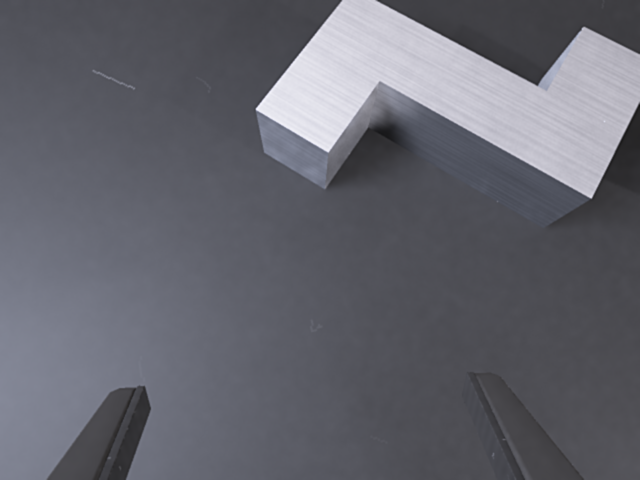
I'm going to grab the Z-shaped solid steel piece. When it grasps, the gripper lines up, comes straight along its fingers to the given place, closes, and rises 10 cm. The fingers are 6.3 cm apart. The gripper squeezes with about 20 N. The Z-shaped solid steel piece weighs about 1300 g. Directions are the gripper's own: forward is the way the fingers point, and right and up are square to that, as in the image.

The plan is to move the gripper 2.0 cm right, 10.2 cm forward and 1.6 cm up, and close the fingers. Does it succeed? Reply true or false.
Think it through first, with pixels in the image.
Open fingertips: [271, 156] and [434, 152]
Their height above the table: 1.1 cm
Way in: a finger hits the Z-shaped solid steel piece at [455, 149].
Answer: false
